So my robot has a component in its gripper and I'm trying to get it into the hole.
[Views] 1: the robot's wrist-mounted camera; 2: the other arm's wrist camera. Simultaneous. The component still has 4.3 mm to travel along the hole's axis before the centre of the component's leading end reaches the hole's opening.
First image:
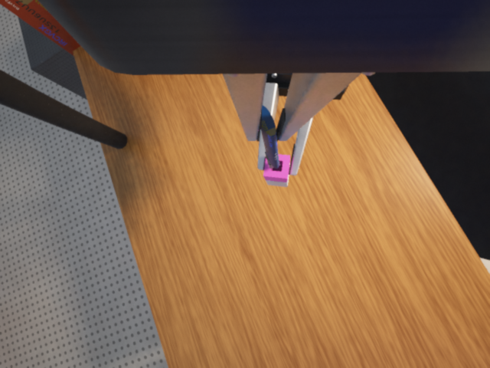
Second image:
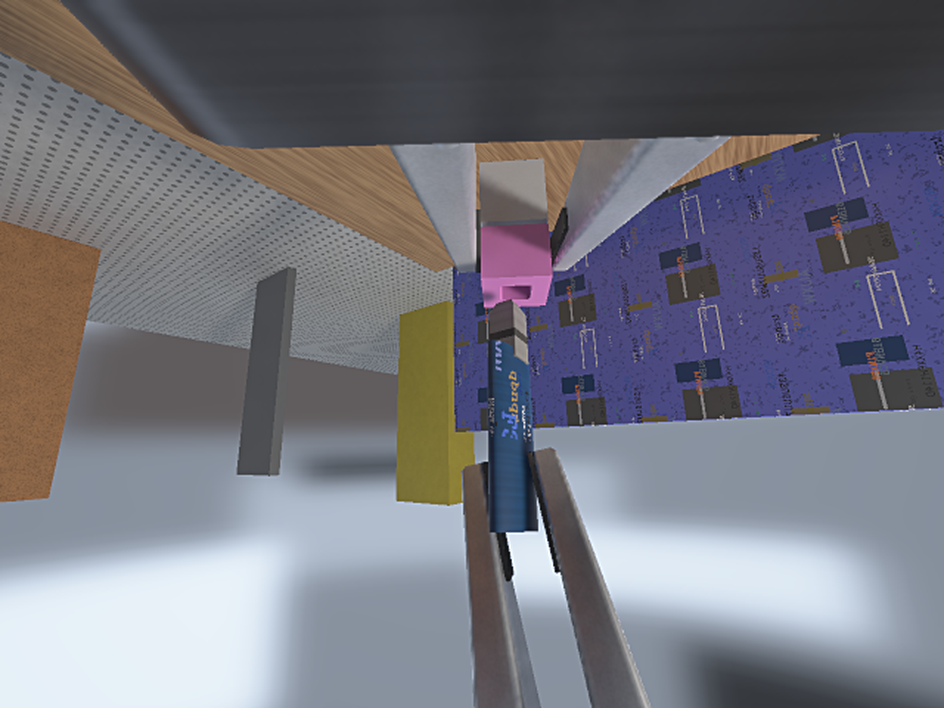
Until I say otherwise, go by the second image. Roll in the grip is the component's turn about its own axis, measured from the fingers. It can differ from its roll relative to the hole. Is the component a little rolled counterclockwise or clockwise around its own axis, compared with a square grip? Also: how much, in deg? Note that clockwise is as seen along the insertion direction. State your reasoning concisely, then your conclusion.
Across its tip, its midline runs from (500, 307) to (514, 302)
Square in the fingers, that would run from (499, 305) to (515, 303)
So it's rolled about 18° counterclockwise
Final answer: 18° counterclockwise
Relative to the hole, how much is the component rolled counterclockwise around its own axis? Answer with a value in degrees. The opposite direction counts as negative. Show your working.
Across its tip, its midline runs from (500, 307) to (514, 302)
Matched to the hole, that would run from (499, 305) to (515, 304)
So it's rolled about 29° counterclockwise
Final answer: 29
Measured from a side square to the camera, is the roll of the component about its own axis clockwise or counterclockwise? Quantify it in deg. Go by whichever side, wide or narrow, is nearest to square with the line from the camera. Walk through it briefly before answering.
Across its tip, its midline runs from (500, 307) to (514, 302)
Square to the camera, that would run from (499, 305) to (515, 304)
So it's rolled about 27° counterclockwise
Final answer: 27° counterclockwise
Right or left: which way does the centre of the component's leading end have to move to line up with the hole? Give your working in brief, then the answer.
Tip at (507, 304), hole at (515, 292)
Gap along the axis ≈ 4.3 mm
Pushed straight in, it lands at (507, 293)
Its miss has a component of 8.5 px left
Scale that way ≈ 2.94 px/mm
Offset = 8.5 / 2.94 = 2.9 mm
Final answer: right
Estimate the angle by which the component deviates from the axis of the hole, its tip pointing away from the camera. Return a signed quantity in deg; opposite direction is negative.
6
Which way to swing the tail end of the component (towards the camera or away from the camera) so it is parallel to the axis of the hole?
away
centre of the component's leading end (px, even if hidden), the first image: (273, 164)
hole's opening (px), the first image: (276, 165)
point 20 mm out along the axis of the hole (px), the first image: (275, 159)
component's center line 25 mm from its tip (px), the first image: (271, 152)
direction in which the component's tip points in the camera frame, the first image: [0.19, 0.29, 0.94]
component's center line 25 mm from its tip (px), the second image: (509, 374)
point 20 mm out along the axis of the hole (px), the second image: (518, 348)
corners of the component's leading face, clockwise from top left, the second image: (496, 303), (511, 298), (518, 306), (504, 310)
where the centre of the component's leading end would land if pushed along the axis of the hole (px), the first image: (273, 165)
